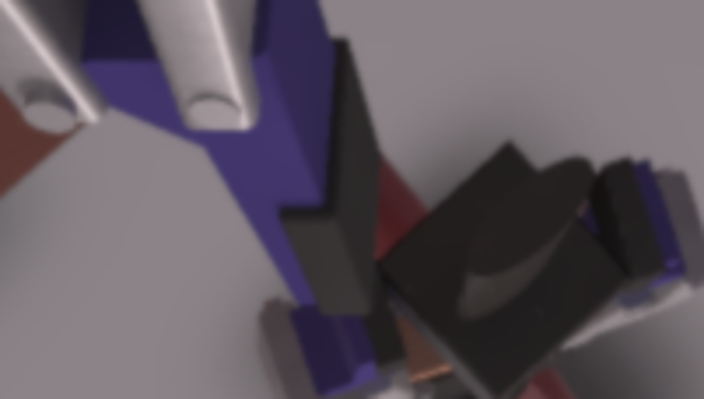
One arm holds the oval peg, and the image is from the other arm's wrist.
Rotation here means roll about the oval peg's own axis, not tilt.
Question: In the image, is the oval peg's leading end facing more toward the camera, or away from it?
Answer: Toward
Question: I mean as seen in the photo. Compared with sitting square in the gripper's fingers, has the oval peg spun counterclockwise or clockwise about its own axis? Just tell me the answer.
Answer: Counterclockwise
